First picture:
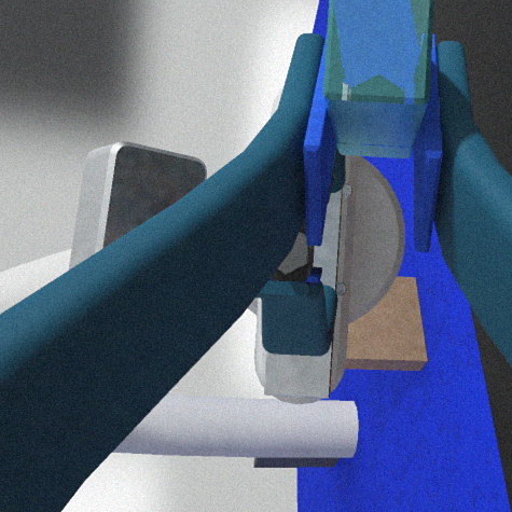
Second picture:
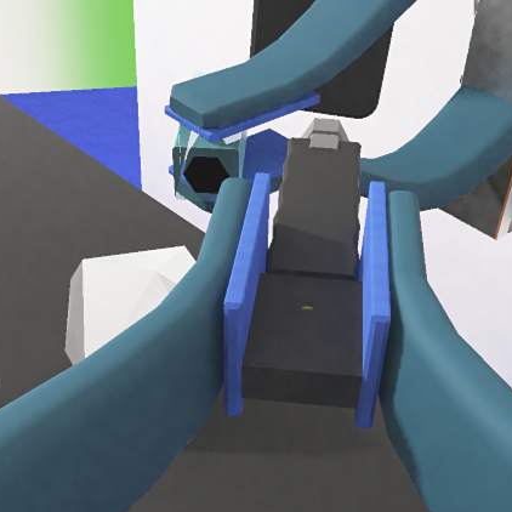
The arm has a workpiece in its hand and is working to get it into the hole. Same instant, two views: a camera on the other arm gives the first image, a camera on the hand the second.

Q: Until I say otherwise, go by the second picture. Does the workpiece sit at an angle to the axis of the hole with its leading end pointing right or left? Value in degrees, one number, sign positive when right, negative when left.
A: +3.8
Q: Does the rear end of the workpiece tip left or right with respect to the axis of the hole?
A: left
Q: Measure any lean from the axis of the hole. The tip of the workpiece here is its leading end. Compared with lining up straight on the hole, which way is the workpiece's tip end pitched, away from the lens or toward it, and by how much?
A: Away from the lens, 3.2°
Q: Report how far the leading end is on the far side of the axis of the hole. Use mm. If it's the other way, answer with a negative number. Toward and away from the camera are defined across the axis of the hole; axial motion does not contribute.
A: -13
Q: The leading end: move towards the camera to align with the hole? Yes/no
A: no
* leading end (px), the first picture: (287, 250)
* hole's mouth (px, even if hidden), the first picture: (376, 117)
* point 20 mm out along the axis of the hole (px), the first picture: (375, 144)
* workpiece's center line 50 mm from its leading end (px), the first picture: (302, 243)
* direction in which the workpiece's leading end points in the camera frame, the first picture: [0.05, -0.04, -1.00]
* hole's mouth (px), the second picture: (206, 175)
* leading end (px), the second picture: (325, 137)
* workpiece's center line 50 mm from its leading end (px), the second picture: (304, 346)
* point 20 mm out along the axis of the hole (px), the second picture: (193, 242)
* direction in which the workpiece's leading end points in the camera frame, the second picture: [0.10, -0.63, 0.77]
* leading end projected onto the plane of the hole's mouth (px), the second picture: (324, 111)
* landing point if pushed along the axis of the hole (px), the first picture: (279, 248)
